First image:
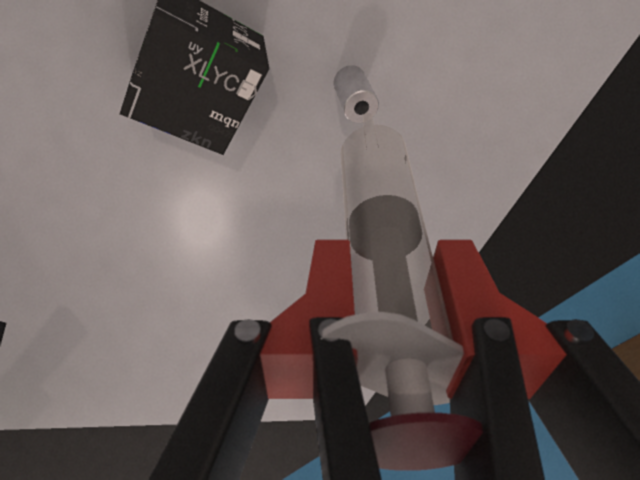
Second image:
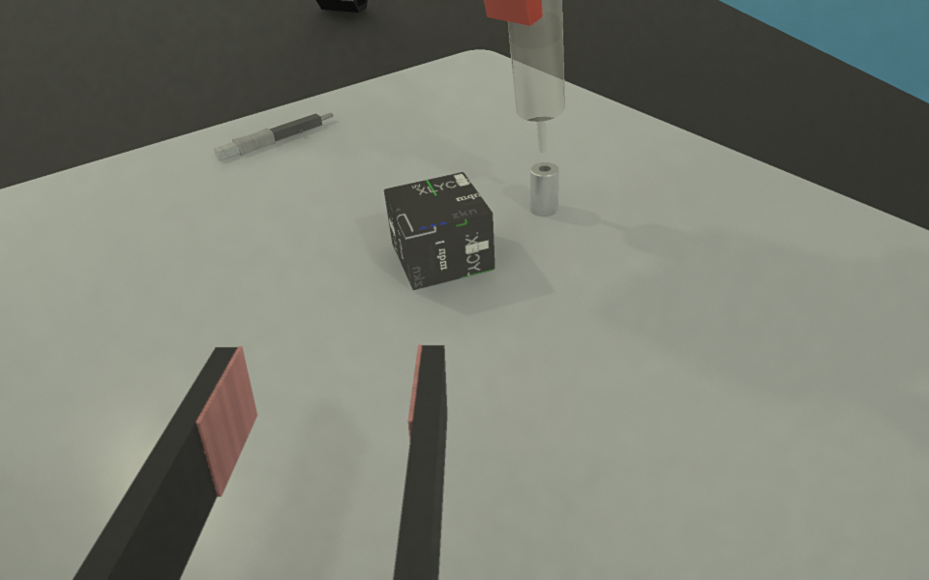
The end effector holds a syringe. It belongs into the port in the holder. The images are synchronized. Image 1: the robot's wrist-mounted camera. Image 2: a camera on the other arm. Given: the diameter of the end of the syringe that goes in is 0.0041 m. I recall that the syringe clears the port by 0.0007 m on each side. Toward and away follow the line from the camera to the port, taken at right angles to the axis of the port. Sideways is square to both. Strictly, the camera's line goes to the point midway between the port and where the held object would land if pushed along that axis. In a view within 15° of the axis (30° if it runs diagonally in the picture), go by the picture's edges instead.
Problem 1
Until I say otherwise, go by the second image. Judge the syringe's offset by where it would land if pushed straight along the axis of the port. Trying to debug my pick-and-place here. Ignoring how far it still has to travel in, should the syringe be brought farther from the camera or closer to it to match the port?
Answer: Closer

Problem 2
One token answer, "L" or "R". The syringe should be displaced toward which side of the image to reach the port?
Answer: R

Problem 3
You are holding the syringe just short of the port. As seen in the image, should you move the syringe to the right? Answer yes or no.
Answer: Yes

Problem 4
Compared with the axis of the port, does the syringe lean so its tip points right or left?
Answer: Right

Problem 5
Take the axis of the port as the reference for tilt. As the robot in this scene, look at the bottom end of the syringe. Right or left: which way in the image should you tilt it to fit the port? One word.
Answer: left

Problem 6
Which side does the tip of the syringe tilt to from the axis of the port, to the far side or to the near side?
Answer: Far side

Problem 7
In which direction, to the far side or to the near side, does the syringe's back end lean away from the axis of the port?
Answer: Near side
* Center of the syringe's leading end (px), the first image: (367, 116)
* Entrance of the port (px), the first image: (361, 107)
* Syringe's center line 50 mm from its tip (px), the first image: (383, 219)
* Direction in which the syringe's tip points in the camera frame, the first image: [0.00, -0.73, 0.69]
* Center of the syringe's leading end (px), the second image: (542, 150)
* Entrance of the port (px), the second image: (544, 168)
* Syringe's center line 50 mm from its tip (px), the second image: (536, 39)
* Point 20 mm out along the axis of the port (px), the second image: (545, 126)
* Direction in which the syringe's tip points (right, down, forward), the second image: [0.14, 0.68, 0.72]
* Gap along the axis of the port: 8 mm
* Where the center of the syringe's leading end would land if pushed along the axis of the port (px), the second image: (542, 168)
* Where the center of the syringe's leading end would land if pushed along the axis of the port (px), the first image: (362, 104)
